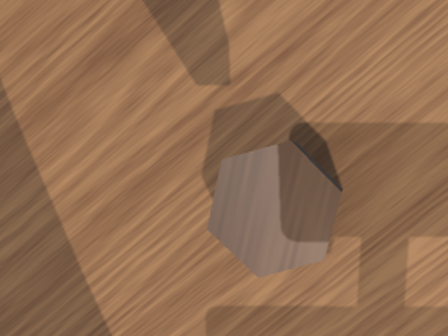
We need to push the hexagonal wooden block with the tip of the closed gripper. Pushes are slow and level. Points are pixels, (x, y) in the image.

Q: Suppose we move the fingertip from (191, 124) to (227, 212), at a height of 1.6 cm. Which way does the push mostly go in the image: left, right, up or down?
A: down

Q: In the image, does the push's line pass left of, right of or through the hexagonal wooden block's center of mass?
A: Left of it

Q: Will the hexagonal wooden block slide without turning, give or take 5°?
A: No
